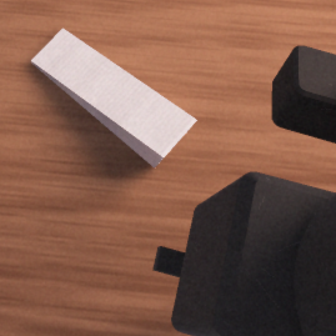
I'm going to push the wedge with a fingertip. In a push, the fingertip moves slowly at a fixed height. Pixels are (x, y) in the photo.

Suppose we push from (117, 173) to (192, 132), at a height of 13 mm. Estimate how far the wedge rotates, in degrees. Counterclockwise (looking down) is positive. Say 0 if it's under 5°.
36
